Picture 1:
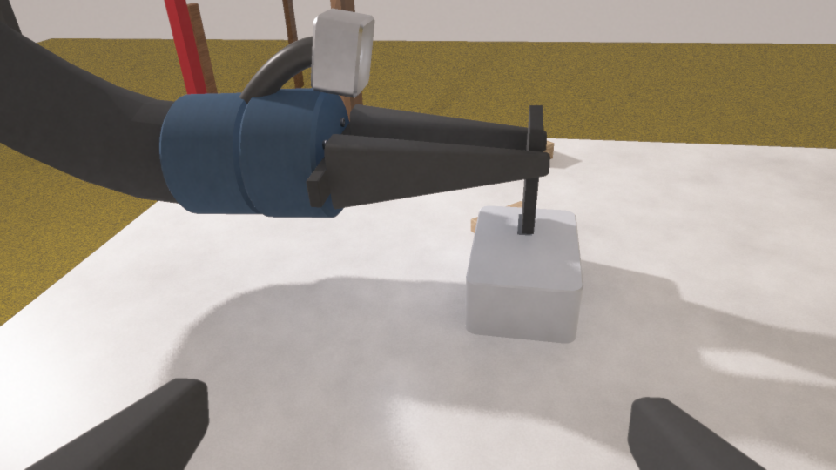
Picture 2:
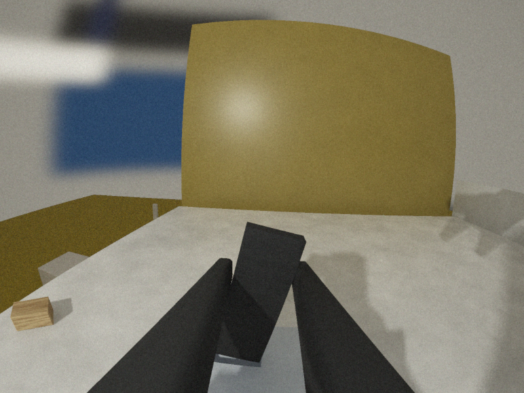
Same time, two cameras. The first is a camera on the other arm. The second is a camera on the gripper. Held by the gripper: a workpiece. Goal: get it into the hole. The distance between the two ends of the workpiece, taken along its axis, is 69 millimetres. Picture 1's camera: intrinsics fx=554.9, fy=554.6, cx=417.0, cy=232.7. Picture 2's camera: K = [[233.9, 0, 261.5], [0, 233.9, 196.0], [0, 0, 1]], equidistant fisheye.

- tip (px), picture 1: x=527, y=220
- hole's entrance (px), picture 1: x=525, y=224
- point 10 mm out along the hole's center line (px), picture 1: x=526, y=209
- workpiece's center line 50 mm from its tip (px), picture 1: x=533, y=148
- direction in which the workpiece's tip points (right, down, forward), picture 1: [0.07, 0.73, 0.68]
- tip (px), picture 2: x=237, y=354
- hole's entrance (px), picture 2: x=237, y=359
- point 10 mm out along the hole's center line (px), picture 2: x=236, y=346
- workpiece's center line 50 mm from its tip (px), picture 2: x=263, y=274
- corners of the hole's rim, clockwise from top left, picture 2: x=215, y=350, x=261, y=355, x=260, y=367, x=211, y=361
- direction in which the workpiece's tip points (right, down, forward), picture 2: [-0.25, 0.95, 0.18]
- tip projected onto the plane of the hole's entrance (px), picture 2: x=237, y=357
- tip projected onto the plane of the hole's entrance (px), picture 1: x=527, y=224

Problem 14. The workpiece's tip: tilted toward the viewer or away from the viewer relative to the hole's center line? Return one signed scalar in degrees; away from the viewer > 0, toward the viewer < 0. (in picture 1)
13

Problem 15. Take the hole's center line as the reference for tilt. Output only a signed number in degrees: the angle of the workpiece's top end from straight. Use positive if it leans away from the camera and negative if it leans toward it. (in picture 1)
-13

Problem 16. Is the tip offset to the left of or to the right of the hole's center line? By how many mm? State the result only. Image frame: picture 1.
right, 1 mm

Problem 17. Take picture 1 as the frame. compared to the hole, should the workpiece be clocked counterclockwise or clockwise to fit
clockwise
